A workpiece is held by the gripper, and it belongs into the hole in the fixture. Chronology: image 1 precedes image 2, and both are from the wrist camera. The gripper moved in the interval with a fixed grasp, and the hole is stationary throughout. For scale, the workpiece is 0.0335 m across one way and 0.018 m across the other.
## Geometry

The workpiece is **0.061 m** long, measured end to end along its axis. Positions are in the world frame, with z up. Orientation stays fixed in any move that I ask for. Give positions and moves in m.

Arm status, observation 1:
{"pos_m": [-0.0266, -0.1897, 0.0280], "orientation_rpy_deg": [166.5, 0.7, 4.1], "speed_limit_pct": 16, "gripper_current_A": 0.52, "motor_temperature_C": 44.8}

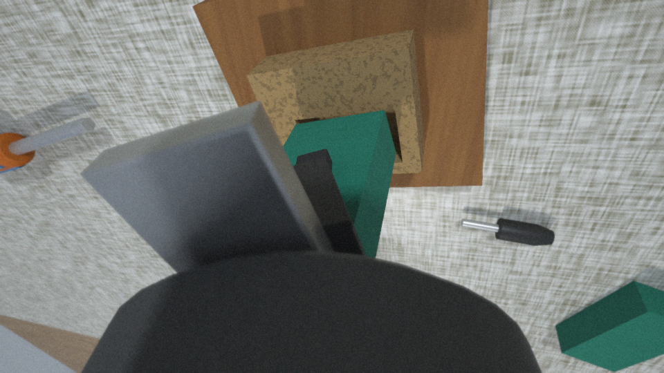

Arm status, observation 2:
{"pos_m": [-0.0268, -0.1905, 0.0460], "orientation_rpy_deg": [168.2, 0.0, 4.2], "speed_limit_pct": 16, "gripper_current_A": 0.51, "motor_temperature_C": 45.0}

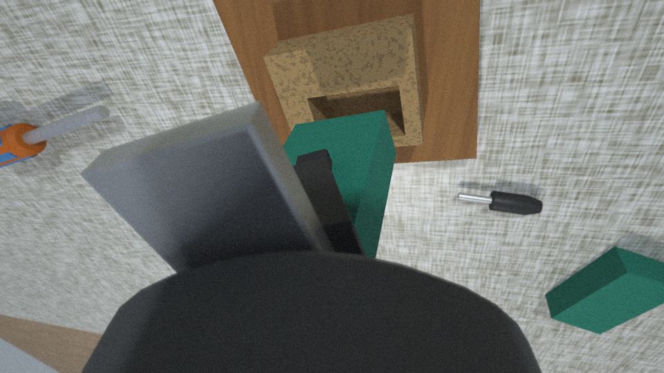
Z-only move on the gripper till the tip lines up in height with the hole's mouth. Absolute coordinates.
[-0.0268, -0.1905, 0.0235]
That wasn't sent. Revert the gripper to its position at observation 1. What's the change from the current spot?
[0.0002, 0.0008, -0.0180]
